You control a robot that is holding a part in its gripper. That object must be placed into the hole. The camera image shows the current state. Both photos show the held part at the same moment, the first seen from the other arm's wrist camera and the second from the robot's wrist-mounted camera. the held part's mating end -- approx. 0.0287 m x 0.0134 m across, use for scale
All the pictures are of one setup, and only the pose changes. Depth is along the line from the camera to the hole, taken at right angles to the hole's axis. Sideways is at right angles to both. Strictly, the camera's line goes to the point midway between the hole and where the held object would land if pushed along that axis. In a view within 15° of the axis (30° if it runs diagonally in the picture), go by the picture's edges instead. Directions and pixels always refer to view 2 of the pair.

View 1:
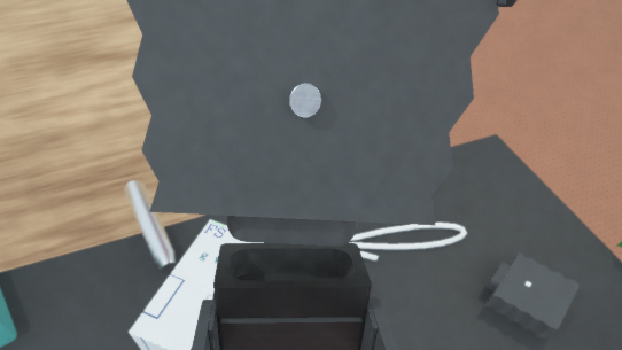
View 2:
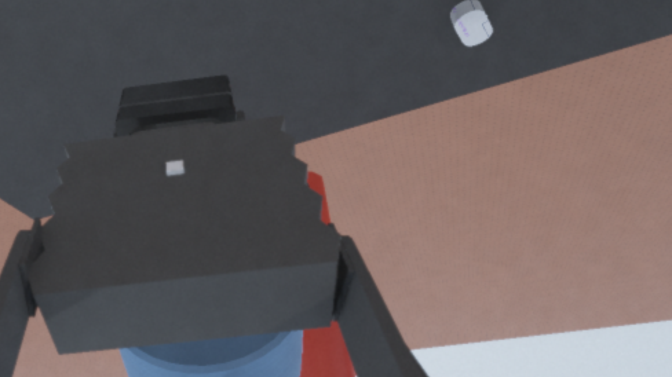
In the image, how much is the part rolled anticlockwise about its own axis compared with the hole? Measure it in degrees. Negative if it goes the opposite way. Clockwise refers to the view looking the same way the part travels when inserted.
-1

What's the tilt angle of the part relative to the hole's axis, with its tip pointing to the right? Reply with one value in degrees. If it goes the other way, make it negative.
-3

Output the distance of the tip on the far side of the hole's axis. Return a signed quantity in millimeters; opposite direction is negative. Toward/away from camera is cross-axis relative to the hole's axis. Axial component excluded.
-2.7
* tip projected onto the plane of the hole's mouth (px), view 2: (176, 134)

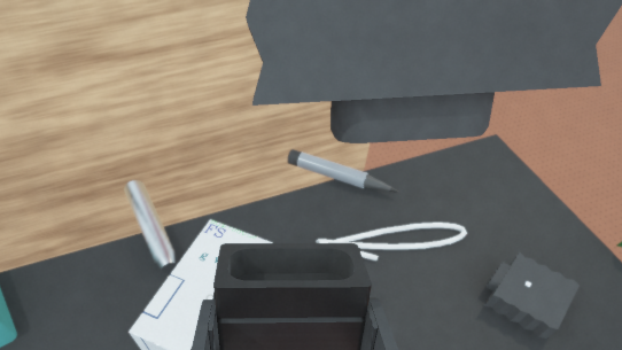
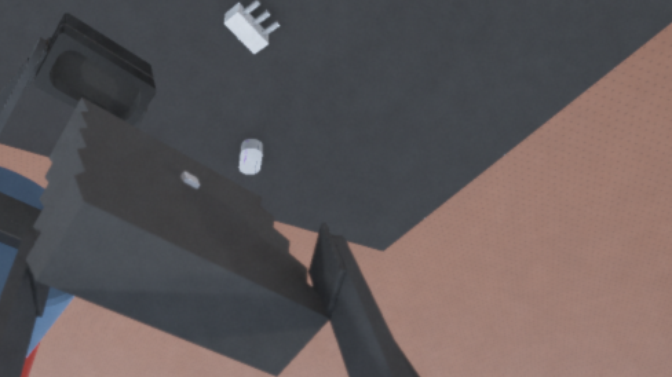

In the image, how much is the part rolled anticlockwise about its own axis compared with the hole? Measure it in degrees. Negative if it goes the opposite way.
1

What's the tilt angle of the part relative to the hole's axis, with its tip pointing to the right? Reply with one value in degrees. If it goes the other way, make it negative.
-2

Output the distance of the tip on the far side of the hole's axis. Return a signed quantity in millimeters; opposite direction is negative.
13.2
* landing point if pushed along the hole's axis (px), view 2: (150, 122)

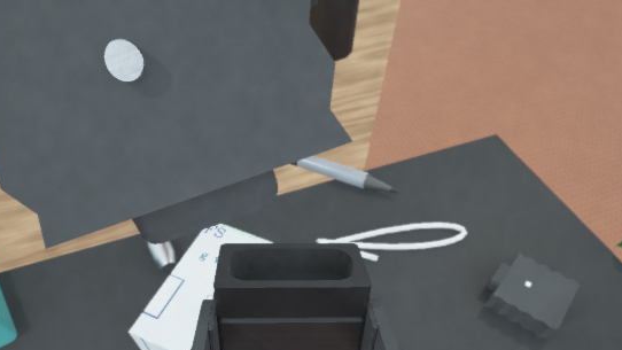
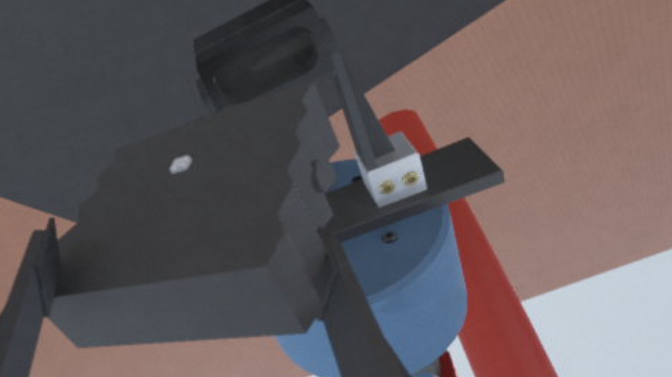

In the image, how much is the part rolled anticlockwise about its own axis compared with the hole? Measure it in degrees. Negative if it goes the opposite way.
2

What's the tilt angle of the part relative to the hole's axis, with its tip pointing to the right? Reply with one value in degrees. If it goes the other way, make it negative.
19

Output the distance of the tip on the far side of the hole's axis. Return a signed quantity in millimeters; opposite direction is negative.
7.0
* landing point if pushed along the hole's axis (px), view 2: (219, 108)

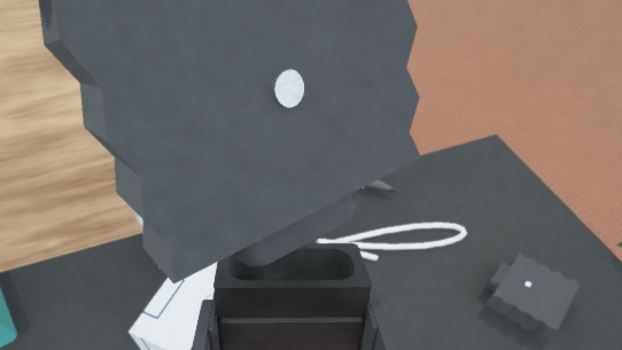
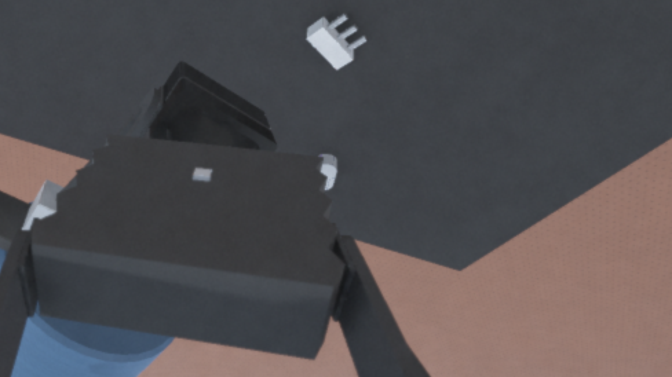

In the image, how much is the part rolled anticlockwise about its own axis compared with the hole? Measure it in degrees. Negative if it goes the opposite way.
31

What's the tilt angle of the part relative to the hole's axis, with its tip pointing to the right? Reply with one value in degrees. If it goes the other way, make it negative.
10

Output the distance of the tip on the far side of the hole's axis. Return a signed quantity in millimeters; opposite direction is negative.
1.8
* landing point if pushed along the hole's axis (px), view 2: (209, 149)

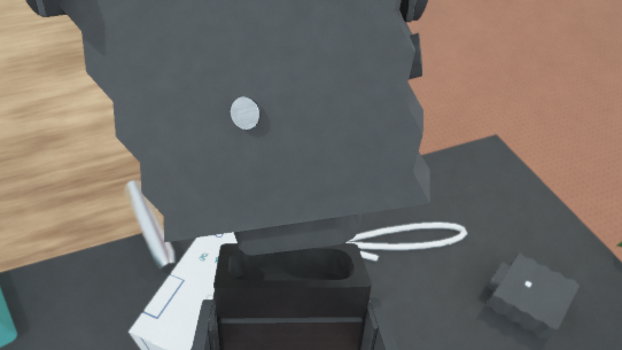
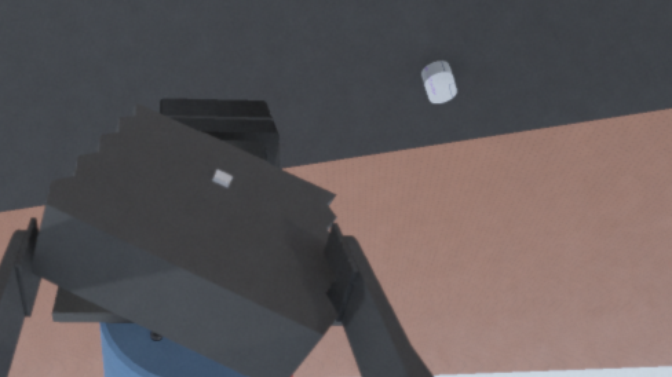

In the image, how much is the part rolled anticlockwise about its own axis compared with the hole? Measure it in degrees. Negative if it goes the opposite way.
-18

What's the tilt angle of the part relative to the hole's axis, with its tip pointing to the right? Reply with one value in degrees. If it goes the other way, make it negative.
14

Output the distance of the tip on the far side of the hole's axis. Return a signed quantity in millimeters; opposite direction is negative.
-1.5
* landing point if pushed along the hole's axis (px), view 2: (224, 155)

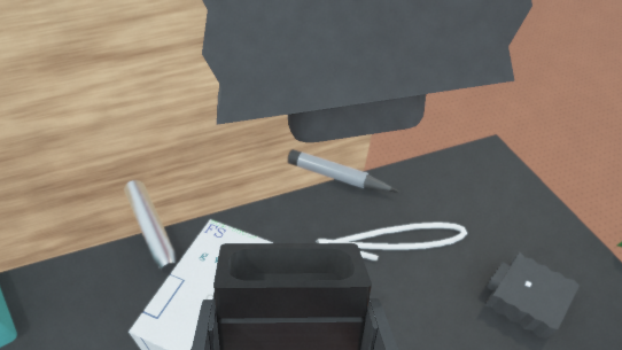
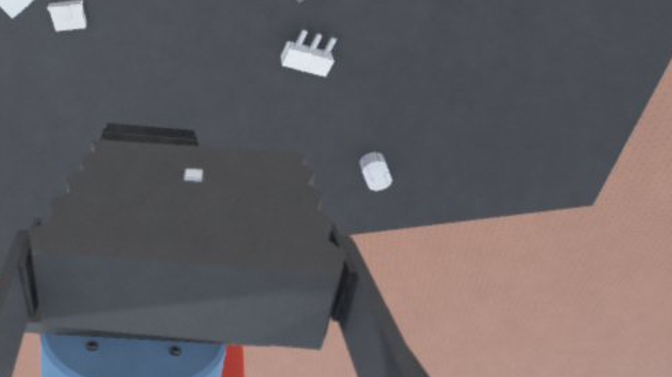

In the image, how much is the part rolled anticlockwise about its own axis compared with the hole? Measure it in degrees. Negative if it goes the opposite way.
4

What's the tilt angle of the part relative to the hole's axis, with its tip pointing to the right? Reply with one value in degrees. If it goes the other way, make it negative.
8

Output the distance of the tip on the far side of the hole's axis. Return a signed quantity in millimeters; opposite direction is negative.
-9.6
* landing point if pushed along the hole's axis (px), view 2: (191, 139)
